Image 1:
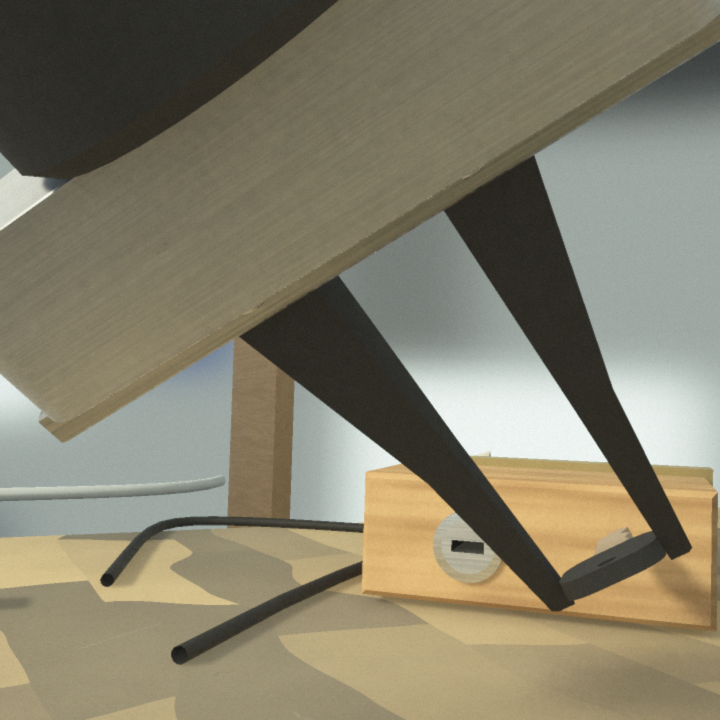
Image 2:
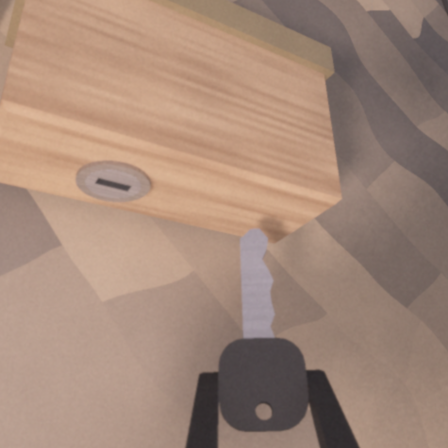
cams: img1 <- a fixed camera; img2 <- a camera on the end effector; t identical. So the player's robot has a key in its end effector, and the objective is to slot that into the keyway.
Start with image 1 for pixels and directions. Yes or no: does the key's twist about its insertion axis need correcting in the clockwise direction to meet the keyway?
Yes
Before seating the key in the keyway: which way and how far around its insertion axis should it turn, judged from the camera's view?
clockwise 30°
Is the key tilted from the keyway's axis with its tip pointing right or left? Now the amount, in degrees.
0°
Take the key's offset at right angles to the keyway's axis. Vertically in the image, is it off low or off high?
High
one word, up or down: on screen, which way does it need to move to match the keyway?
down
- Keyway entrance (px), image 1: (467, 547)
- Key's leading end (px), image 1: (617, 536)
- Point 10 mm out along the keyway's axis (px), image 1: (460, 552)
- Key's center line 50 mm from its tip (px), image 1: (610, 573)
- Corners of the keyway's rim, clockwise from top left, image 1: (451, 539), (484, 542), (484, 554), (451, 551)
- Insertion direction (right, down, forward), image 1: [0.32, 0.06, 0.95]
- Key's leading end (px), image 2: (254, 231)
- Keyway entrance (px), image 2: (113, 184)
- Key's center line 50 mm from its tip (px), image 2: (264, 423)
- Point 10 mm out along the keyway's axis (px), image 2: (109, 218)
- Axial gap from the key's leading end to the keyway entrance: 8.1 mm
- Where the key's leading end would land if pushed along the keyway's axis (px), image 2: (253, 205)
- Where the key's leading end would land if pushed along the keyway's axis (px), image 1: (618, 531)
